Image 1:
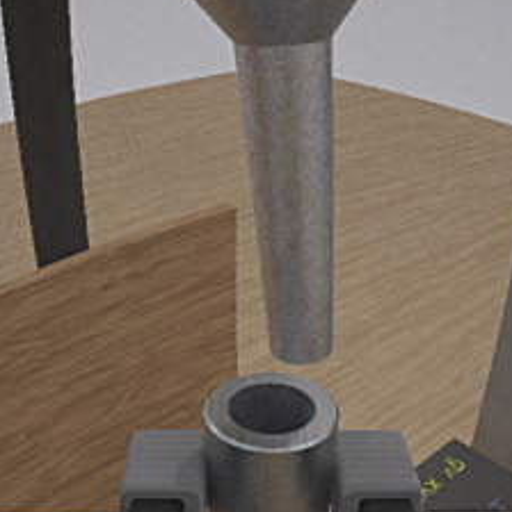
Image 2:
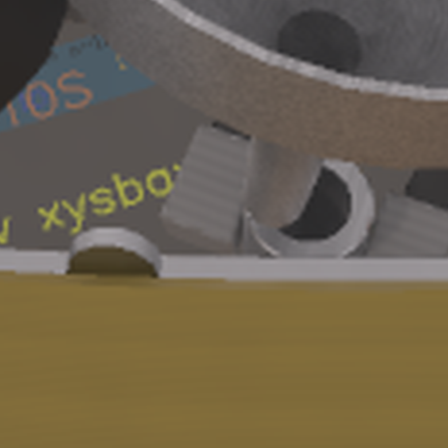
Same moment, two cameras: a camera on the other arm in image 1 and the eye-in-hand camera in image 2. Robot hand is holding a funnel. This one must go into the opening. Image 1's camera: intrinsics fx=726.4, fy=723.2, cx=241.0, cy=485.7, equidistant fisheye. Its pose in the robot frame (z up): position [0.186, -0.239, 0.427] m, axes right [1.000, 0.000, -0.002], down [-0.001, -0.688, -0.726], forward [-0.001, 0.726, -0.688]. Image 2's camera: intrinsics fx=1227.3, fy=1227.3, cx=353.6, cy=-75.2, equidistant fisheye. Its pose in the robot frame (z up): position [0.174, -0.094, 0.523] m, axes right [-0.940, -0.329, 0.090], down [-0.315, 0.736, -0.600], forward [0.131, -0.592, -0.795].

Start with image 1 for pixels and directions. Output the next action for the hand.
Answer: Swing the funnel's back end 5 degrees right and 2 degrees away from the camera, pivoting on its leading end. Shift the funnel 3.6 mm left and 4.3 mm towards the camera. Then slide it straight in.
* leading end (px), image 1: (301, 347)
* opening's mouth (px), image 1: (271, 407)
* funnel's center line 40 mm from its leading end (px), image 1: (282, 41)
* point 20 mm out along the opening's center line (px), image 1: (275, 271)
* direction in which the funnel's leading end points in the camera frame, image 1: [0.09, 0.72, 0.69]
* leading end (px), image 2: (273, 197)
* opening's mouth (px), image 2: (309, 202)
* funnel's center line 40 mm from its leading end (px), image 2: (318, 48)
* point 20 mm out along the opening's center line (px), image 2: (317, 139)
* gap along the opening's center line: 7.0 mm
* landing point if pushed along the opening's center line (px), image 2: (272, 217)
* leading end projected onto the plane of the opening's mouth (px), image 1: (298, 390)
